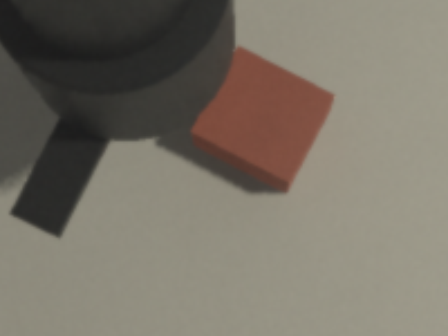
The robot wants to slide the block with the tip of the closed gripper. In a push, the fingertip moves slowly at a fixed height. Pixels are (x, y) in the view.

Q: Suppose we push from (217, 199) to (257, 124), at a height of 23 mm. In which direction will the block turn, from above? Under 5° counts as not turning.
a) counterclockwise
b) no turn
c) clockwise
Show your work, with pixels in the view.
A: In the view, it goes mostly up.
The center of mass is at (262, 121). Projected to the push's height, it's at (263, 115).
The push's line passes through the center of mass.
Pushing up, through the center of mass, slides it with almost no turn.
Answer: b
